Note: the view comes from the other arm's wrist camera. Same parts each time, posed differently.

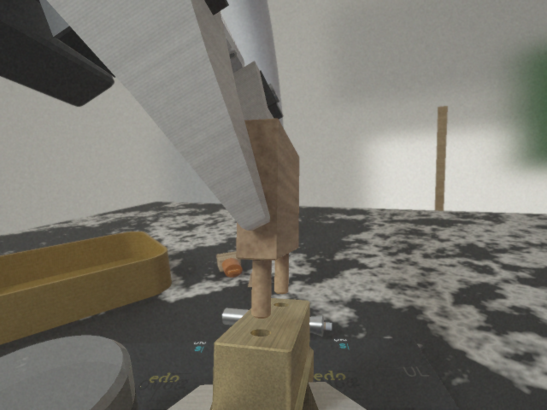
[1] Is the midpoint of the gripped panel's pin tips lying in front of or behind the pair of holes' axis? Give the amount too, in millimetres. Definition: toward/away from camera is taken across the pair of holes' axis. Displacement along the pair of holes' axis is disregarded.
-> 0.0 mm
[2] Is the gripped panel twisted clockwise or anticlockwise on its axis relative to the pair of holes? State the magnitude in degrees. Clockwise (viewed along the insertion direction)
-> 0°
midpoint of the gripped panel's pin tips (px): (272, 302)
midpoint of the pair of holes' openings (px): (272, 316)
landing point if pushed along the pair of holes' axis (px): (272, 316)
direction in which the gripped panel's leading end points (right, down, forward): [-0.02, 1.00, -0.07]

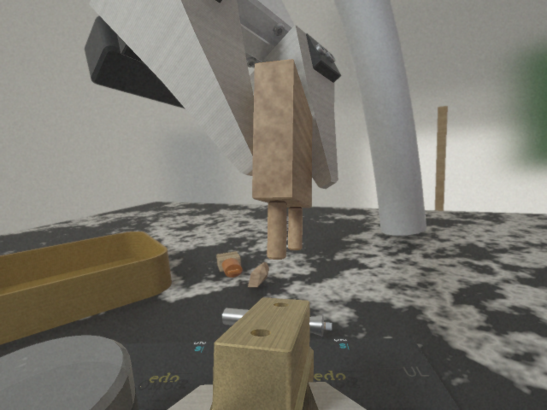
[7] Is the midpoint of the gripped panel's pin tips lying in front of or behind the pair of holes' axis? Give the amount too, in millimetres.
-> 0.2 mm in front
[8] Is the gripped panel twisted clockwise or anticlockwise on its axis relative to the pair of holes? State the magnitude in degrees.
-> 2° clockwise
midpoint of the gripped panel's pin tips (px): (287, 253)
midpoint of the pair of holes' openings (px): (272, 316)
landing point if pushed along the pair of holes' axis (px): (286, 317)
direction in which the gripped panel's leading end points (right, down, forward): [-0.01, 1.00, -0.06]

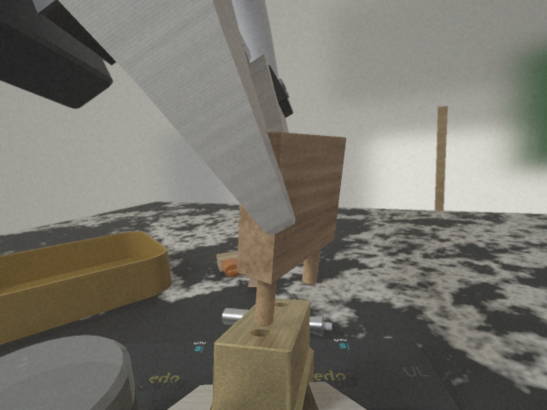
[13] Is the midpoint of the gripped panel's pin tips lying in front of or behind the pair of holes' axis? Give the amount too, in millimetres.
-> 1.7 mm behind
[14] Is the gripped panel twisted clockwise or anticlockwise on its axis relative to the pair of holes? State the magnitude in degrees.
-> 19° clockwise
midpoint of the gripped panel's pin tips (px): (289, 299)
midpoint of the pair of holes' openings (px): (272, 316)
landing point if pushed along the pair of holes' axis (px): (289, 315)
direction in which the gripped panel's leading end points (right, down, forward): [-0.07, 0.97, 0.23]

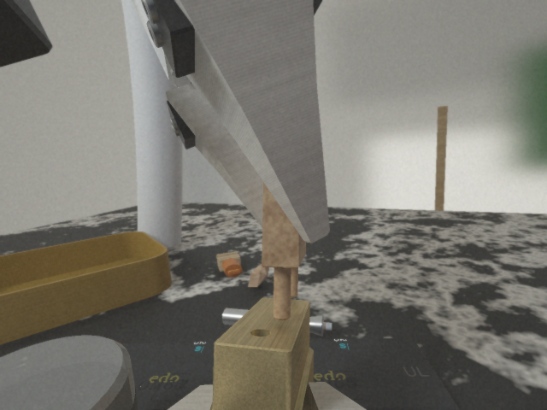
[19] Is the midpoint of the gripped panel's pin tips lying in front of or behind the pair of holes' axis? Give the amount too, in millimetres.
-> 9.4 mm behind
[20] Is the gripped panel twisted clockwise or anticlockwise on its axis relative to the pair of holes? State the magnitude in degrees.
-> 3° anticlockwise
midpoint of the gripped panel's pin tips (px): (287, 305)
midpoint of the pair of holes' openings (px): (272, 316)
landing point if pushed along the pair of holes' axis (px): (287, 308)
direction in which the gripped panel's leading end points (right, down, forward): [-0.02, 1.00, -0.07]

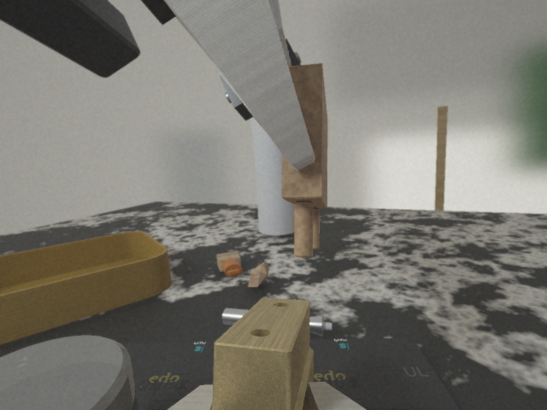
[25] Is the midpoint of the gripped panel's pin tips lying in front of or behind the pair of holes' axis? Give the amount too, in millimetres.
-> 2.2 mm behind
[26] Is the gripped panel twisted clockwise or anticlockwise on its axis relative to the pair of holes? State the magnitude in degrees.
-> 0°
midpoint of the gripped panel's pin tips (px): (308, 252)
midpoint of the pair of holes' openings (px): (272, 316)
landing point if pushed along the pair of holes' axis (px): (307, 315)
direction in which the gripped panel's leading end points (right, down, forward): [-0.02, 1.00, -0.07]
